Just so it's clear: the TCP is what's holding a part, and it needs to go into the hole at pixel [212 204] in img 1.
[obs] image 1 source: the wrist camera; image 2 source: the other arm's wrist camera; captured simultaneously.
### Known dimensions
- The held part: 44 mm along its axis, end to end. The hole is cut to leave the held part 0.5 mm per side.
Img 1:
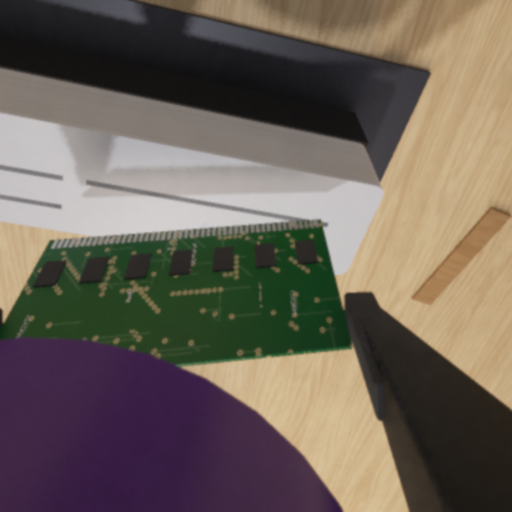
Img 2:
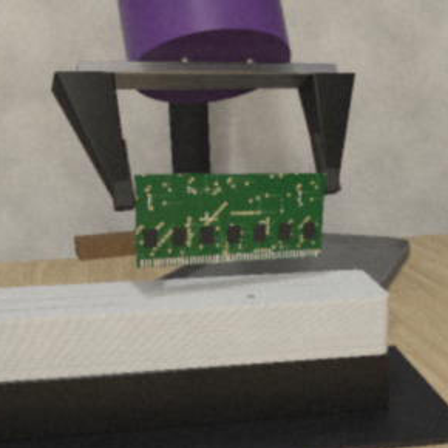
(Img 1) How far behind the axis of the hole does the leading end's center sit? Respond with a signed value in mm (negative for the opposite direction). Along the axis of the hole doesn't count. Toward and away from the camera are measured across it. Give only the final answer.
0
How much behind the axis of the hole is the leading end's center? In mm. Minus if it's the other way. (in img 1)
0
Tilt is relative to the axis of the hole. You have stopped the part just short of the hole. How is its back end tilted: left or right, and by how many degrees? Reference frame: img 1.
Right, 3.1°
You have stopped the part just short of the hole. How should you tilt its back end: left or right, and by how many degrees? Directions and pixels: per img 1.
Left, 3.1°
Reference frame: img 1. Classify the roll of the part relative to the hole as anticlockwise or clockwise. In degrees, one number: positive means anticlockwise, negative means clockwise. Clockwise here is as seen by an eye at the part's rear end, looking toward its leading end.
15.7
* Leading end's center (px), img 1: (189, 230)
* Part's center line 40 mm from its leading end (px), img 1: (170, 350)
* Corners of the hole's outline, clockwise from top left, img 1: (90, 180), (325, 222), (323, 226), (90, 185)
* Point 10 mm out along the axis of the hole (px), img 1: (209, 224)
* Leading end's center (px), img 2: (233, 261)
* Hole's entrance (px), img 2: (247, 288)
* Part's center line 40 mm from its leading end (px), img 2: (235, 181)
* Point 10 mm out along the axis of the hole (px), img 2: (247, 269)
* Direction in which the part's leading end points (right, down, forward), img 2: [-0.04, 0.96, 0.26]
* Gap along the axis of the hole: 14 mm
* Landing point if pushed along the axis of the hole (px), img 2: (234, 288)
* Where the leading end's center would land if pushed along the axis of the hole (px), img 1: (195, 201)
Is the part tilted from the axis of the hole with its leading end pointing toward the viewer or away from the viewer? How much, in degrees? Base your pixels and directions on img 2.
Toward, 0.2 degrees
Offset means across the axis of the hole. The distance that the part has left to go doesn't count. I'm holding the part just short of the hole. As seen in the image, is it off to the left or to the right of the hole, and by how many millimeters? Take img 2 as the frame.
To the left, 7 mm
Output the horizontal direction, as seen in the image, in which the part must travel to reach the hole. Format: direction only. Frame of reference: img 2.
right
